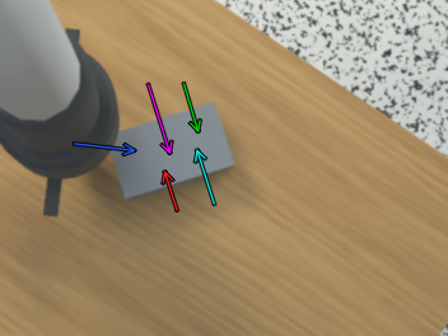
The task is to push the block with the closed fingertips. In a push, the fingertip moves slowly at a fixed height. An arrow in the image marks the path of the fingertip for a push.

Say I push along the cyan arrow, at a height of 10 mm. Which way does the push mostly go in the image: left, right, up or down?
up

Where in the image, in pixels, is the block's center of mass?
(169, 152)

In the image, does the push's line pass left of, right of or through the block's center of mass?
Right of it

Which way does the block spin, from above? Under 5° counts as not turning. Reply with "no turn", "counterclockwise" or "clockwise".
counterclockwise
